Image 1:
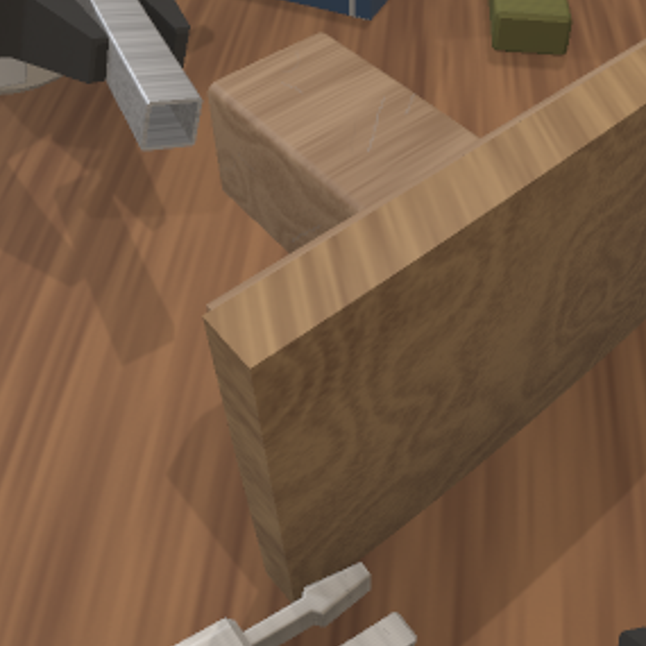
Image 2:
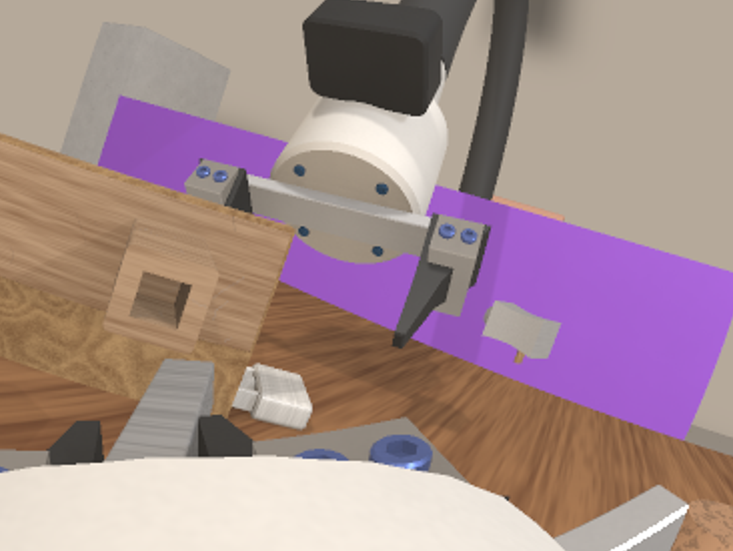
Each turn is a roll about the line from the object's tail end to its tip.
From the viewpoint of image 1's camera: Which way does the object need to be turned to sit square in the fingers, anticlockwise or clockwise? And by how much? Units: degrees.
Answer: Clockwise, 4 degrees
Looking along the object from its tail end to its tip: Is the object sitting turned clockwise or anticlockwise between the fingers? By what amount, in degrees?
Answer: Clockwise, 4 degrees
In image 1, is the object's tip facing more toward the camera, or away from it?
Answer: Toward
